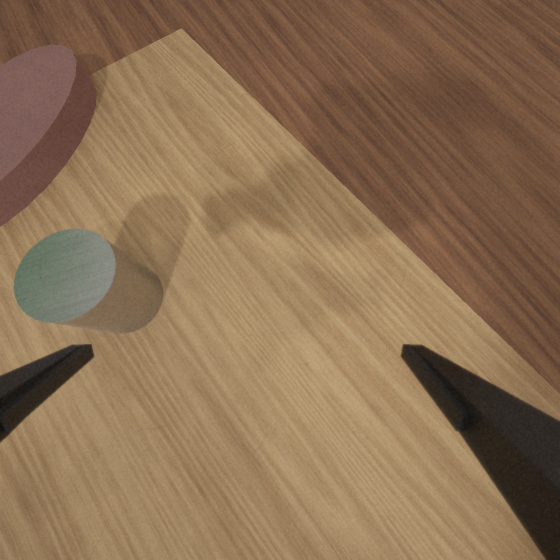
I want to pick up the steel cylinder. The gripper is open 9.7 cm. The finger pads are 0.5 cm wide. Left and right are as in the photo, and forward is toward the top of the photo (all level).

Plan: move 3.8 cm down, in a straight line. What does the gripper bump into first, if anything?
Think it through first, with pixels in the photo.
Path of the gripper's tip: (247, 349) to (257, 352)
Height above the table: 7.6 cm to 3.8 cm
Nothing is in the way.
Answer: Nothing

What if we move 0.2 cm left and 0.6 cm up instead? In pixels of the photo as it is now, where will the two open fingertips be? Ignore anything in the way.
(72, 349) and (404, 349)
